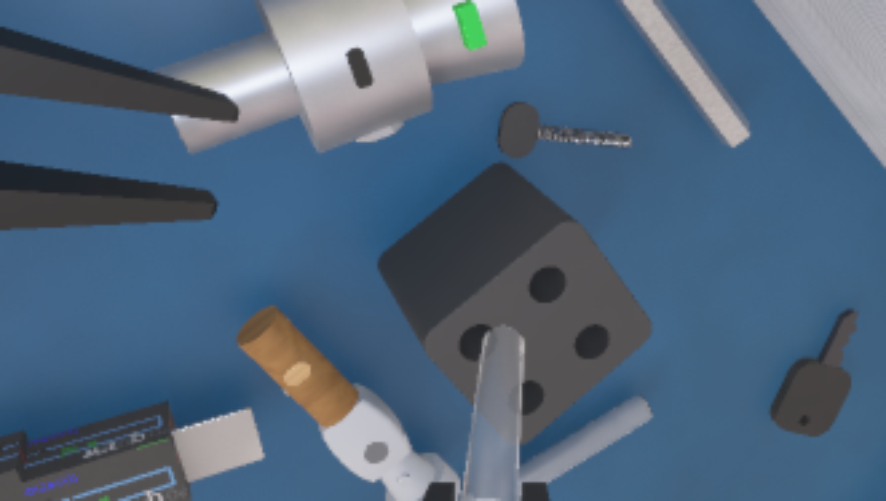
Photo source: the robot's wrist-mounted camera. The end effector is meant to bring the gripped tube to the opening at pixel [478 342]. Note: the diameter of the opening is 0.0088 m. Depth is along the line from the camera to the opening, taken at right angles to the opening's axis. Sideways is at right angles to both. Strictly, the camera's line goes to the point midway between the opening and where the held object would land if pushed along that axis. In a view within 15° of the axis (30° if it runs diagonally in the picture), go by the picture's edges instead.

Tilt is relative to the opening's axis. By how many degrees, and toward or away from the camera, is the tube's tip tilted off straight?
12 degrees, away from the camera.
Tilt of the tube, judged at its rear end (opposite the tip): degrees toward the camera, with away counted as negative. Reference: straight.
12°
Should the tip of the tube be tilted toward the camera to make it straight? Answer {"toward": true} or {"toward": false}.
{"toward": true}
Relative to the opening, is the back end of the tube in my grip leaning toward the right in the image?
No
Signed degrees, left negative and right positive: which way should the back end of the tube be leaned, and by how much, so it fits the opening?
+18°
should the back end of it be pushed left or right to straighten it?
right
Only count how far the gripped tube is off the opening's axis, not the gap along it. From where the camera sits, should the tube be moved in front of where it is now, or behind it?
behind
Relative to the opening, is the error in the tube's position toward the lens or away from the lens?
Toward the lens
